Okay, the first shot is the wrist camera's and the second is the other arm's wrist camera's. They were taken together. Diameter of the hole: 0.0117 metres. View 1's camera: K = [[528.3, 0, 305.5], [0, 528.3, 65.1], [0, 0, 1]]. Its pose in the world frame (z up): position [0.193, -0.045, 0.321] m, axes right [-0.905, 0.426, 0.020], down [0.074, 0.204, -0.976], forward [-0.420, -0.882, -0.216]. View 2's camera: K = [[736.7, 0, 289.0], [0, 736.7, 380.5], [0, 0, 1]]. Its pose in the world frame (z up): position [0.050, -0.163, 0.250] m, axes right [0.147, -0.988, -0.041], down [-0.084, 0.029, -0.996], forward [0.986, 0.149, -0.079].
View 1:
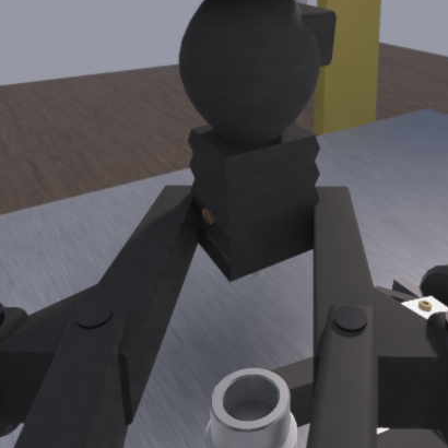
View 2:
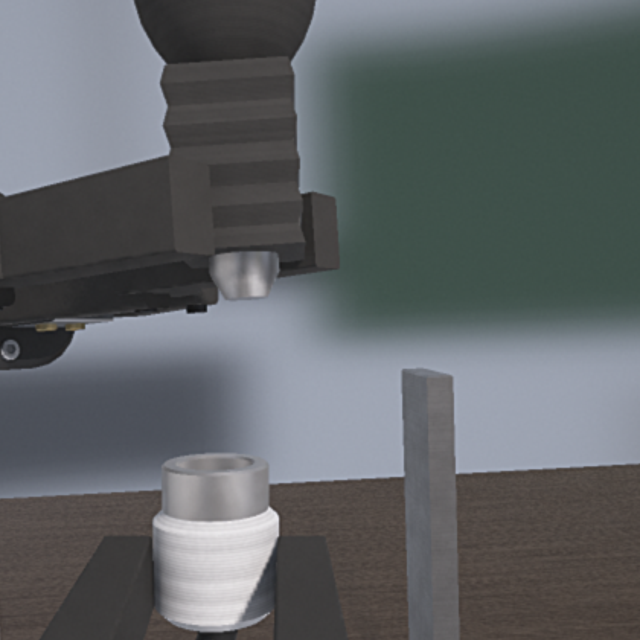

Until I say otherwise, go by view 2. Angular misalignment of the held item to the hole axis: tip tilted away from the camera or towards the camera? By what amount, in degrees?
3 deg towards
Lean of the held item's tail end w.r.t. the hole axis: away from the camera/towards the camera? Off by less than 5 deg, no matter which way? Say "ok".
ok
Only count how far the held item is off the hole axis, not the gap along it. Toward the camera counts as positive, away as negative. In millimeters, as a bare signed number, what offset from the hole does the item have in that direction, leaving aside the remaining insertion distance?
5
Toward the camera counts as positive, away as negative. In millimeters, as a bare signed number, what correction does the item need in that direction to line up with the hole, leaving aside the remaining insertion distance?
-5
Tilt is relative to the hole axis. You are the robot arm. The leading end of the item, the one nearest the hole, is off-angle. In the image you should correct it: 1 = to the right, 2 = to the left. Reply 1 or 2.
2
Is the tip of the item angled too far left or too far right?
Too far right
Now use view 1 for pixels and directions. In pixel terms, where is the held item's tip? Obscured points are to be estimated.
x=256, y=267
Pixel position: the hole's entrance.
x=250, y=396
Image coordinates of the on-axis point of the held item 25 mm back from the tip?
x=253, y=160
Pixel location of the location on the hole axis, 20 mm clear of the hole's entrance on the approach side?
x=248, y=311
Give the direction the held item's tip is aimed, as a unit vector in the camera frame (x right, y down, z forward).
[0.00, 0.97, 0.26]
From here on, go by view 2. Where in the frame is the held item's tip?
x=246, y=298
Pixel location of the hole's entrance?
x=215, y=462
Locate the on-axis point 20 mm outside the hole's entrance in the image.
x=213, y=335
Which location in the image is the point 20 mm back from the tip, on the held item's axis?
x=237, y=162
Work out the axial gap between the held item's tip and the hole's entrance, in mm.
26
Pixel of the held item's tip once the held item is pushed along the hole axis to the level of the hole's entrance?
x=247, y=468
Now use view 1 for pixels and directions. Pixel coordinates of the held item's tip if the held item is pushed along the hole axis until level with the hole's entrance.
x=257, y=371
